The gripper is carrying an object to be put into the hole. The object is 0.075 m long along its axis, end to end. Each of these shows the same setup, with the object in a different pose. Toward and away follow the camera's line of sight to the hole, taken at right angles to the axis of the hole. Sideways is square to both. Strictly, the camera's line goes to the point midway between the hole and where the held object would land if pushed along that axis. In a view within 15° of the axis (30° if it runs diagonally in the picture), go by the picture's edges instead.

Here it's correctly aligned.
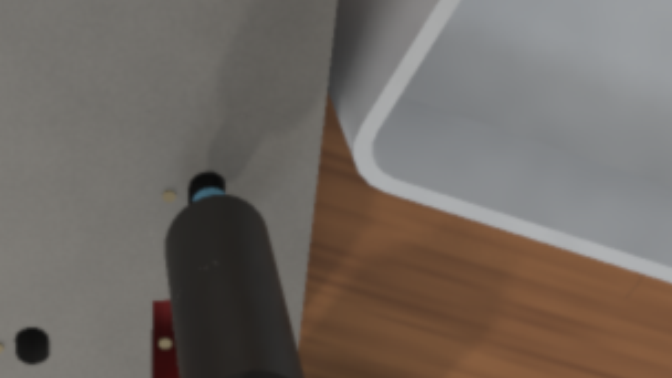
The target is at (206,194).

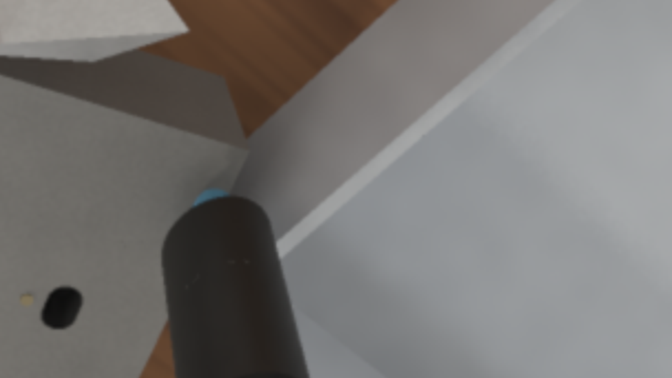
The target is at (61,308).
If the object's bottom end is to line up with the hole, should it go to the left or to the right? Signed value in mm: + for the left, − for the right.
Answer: +23.5

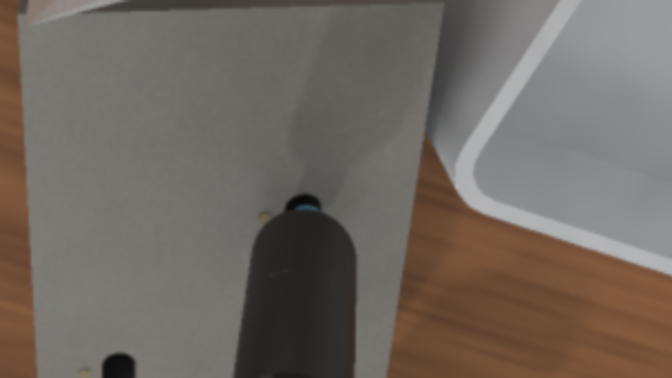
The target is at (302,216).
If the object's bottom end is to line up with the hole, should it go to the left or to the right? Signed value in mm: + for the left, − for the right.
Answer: +0.1

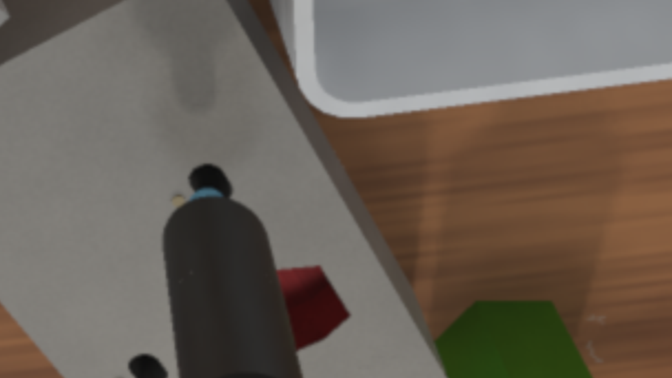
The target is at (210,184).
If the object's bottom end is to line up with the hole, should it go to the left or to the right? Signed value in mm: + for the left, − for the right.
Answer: -0.9

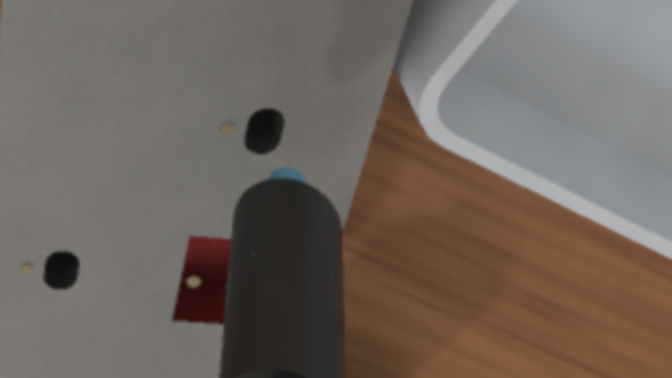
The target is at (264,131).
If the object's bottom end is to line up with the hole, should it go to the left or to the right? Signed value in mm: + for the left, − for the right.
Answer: +1.1

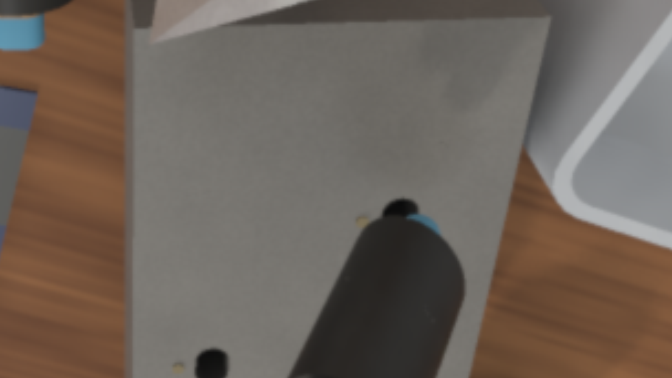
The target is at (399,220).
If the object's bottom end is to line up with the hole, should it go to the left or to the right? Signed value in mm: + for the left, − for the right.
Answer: +2.3

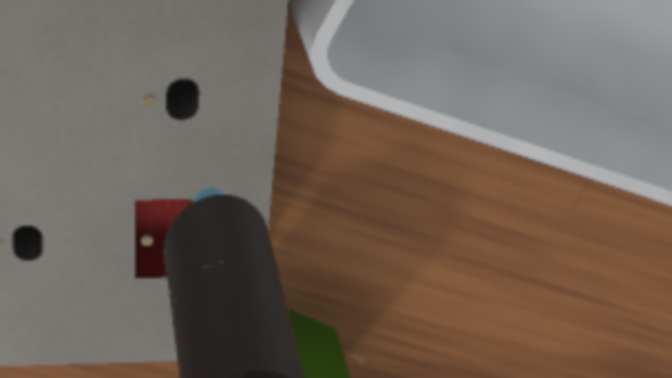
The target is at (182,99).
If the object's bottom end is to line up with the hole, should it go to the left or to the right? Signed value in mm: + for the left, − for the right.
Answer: +1.0

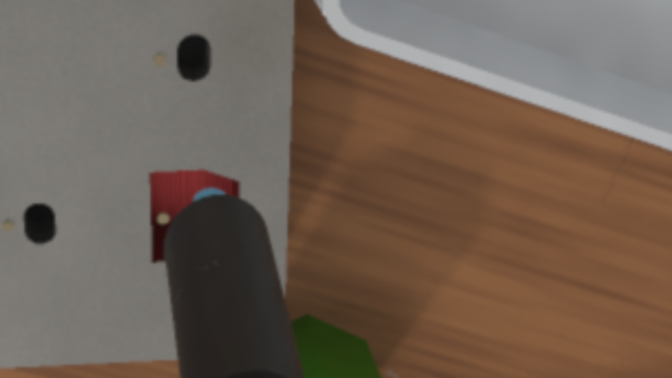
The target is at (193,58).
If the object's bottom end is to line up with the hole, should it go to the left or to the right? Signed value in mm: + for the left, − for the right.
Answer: -3.3
